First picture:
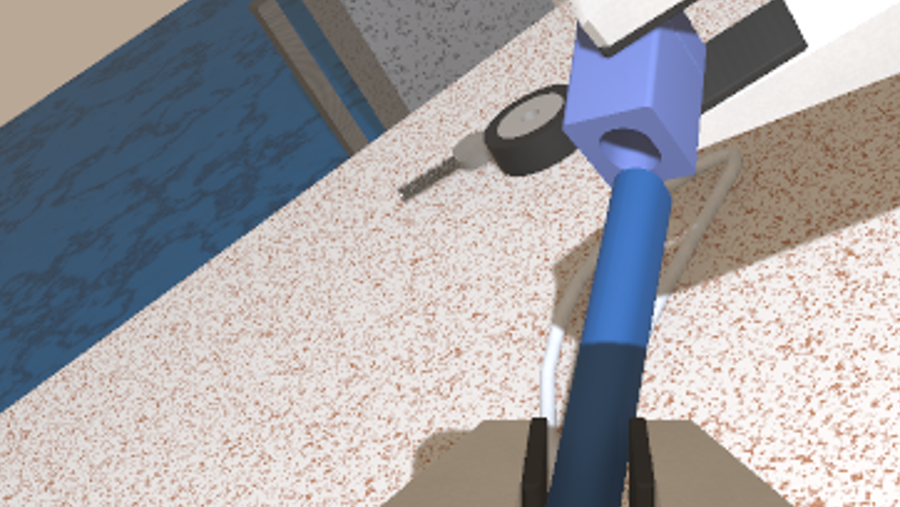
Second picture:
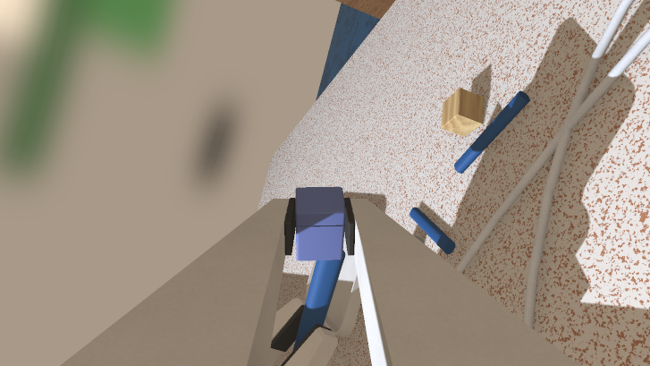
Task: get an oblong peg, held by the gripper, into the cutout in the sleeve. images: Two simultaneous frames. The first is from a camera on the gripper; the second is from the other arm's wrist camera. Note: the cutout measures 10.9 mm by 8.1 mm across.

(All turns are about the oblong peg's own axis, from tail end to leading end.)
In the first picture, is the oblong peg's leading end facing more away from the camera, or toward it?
away
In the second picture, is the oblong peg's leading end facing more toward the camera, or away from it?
toward
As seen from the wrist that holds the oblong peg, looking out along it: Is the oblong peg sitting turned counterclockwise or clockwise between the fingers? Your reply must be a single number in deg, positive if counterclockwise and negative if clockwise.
26
